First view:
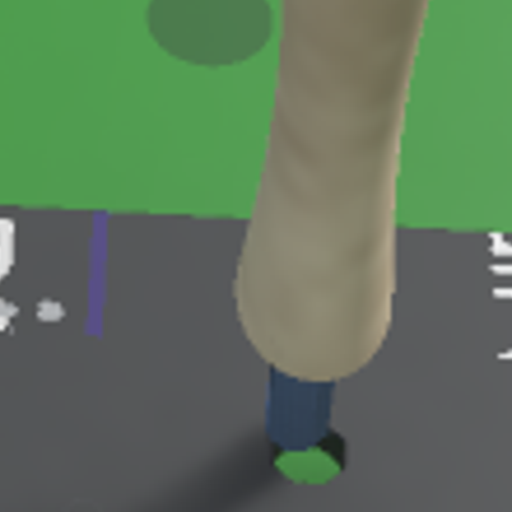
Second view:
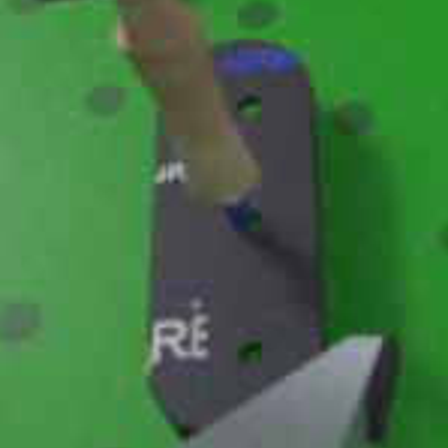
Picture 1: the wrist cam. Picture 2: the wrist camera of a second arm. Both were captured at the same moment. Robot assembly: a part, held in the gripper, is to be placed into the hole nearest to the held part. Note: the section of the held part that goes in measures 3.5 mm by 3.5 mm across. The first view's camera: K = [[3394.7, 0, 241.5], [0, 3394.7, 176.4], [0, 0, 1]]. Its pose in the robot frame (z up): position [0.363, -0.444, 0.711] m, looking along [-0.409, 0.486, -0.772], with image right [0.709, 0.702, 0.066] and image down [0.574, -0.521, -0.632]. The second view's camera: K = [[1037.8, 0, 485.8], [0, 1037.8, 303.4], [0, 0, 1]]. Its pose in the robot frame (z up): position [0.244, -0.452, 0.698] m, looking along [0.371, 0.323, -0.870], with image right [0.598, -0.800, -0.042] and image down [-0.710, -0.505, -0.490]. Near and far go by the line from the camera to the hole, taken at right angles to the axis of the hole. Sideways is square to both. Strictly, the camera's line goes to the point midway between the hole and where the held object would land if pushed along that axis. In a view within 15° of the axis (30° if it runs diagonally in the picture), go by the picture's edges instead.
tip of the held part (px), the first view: (294, 433)
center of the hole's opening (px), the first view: (309, 452)
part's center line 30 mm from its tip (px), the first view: (341, 91)
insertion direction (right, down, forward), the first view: [-0.07, 0.63, 0.77]
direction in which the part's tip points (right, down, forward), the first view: [-0.07, 0.63, 0.77]
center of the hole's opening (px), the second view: (250, 220)
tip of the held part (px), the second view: (244, 225)
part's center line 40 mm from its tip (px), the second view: (171, 61)
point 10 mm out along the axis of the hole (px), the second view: (236, 186)
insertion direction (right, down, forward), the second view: [0.04, 0.49, 0.87]
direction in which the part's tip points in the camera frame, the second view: [0.04, 0.49, 0.87]
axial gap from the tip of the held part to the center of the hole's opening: 0.1 mm
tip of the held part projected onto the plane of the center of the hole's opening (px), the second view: (244, 225)
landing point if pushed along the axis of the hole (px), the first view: (294, 435)
